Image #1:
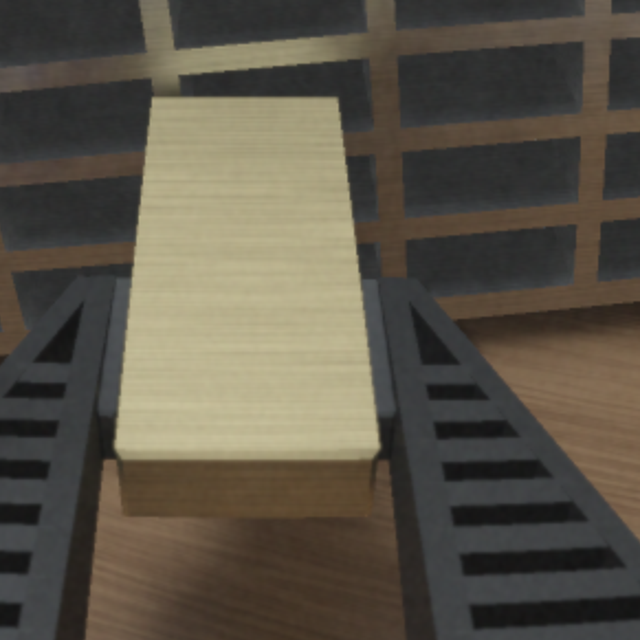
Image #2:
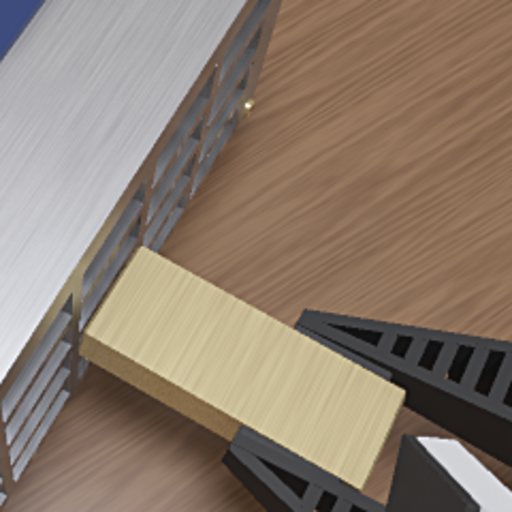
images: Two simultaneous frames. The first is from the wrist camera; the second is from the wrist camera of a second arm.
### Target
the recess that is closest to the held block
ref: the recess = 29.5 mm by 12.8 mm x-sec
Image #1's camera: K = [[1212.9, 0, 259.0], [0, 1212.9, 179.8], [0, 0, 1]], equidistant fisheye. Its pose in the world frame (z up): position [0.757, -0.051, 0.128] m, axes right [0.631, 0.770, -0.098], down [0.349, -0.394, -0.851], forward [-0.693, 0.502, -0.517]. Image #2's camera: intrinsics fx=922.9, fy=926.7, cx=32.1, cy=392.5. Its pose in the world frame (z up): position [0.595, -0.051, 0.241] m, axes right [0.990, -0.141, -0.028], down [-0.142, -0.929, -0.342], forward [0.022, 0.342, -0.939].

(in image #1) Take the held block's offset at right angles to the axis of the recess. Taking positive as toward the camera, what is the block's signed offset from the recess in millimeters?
-2.8 mm
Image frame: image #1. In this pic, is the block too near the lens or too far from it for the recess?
Too far
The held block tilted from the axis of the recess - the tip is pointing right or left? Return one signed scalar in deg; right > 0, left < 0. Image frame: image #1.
0
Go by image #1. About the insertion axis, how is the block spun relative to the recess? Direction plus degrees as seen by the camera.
CW 6°
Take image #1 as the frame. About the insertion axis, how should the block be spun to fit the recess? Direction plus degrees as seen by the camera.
CCW 6°
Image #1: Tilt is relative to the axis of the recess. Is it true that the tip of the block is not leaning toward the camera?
No
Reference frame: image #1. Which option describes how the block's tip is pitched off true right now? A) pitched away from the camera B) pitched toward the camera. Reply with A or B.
B
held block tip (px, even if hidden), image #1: [244, 126]
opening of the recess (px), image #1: [277, 103]
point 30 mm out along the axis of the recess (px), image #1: [281, 206]
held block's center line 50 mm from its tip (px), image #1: [246, 349]
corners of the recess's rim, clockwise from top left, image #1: [178, 75], [369, 58], [374, 130], [188, 147]
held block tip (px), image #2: [107, 298]
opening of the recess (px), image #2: [110, 272]
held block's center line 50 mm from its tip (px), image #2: [290, 401]
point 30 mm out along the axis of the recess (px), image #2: [221, 329]
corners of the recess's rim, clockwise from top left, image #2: [142, 212], [137, 239], [79, 331], [81, 309]
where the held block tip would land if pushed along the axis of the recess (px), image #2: [99, 294]
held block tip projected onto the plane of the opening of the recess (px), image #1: [244, 119]
